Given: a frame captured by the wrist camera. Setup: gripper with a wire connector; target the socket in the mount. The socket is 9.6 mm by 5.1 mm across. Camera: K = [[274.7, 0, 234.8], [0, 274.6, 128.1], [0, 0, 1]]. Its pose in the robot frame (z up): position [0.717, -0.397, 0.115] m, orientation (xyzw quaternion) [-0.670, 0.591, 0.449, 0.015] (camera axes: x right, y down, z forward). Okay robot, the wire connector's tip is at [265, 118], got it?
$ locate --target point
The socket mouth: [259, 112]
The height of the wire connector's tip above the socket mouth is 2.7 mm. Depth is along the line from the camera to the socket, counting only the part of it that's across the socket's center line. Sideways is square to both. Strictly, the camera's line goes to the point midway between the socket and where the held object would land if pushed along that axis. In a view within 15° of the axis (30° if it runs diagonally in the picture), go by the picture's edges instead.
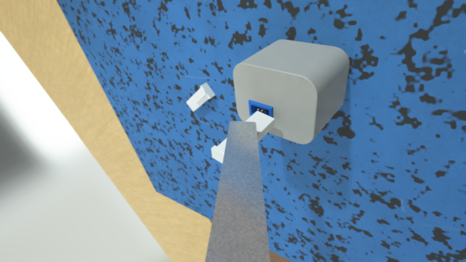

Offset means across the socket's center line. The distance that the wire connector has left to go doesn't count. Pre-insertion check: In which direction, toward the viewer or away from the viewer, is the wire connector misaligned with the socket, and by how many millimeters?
Toward the viewer, 3.3 mm
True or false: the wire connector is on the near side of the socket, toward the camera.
True
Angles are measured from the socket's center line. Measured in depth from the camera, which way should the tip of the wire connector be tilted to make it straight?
Away from the camera
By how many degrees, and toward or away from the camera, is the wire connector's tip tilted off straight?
2 degrees, toward the camera.
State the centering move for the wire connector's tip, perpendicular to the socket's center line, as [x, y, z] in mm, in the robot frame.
[-0.1, 4.9, 0.0]
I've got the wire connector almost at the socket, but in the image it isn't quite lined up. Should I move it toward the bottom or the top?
top
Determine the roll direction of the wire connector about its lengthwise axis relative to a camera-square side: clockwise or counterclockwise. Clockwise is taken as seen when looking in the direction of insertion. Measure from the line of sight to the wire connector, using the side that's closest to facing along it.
Counterclockwise
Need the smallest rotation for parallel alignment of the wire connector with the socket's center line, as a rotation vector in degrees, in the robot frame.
[0, 3, 0]
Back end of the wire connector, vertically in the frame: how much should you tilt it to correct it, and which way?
2°, up
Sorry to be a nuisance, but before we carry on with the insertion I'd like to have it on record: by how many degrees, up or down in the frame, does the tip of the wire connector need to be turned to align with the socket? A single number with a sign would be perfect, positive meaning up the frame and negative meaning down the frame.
-2°
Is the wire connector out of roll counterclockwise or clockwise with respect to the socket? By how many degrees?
Clockwise, 8 deg
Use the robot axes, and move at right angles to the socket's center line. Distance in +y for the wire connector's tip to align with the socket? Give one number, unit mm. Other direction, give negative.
4.9
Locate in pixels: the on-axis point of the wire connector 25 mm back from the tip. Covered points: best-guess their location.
[228, 153]
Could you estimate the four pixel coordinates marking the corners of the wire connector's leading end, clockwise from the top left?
[257, 110], [275, 118], [274, 126], [256, 118]
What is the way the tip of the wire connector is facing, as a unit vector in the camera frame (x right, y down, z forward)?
[0.62, -0.55, 0.57]
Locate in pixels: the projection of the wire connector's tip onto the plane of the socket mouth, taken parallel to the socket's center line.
[269, 115]
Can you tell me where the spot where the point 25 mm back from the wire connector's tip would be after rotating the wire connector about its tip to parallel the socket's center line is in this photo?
[228, 151]
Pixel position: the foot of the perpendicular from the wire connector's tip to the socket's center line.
[256, 115]
